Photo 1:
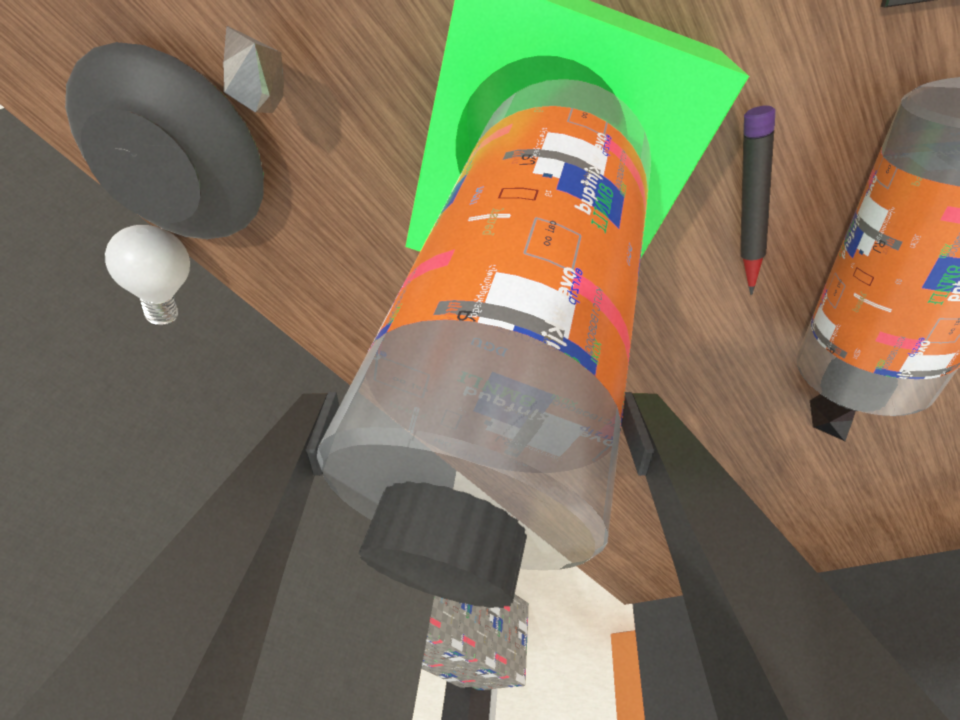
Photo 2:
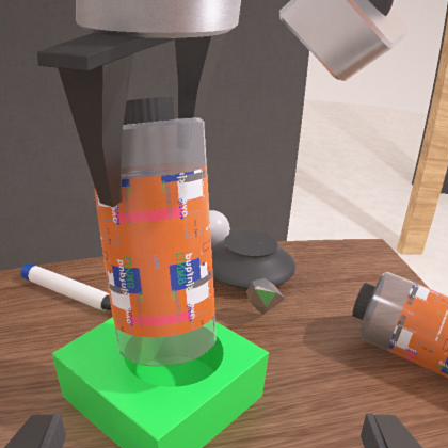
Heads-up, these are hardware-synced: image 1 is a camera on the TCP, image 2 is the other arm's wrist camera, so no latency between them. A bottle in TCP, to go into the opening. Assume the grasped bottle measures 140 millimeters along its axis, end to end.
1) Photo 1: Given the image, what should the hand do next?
Swing the bottle's rear end 10° right and 9° towards the camera, pivoting on its leading end. Shift the bottle 8.2 mm left. Then guide it straight in.

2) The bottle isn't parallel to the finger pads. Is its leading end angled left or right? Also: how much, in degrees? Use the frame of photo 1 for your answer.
15° right
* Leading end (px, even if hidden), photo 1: (562, 166)
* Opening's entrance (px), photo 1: (539, 153)
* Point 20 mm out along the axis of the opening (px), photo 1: (537, 175)
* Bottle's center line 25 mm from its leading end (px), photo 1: (549, 209)
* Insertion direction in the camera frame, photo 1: [0.11, -0.67, 0.73]
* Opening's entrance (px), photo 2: (173, 351)
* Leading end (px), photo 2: (167, 343)
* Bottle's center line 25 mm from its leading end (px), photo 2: (162, 304)
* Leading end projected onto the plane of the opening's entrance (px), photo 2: (167, 359)
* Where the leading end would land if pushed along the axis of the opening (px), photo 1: (561, 152)
